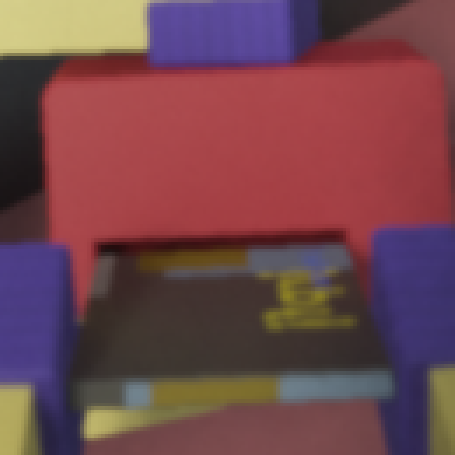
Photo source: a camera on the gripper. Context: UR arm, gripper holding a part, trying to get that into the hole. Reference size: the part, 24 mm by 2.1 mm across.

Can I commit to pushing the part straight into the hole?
Yes. It's lined up and straight, so slide it straight in.
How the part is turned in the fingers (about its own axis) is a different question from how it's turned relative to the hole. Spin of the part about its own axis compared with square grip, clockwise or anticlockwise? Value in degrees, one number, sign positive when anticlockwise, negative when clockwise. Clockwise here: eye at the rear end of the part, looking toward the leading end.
0
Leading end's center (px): [221, 261]
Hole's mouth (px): [220, 252]
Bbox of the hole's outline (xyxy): [94, 231, 348, 274]
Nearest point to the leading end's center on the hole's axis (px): [221, 261]
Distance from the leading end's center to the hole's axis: 0.00 cm
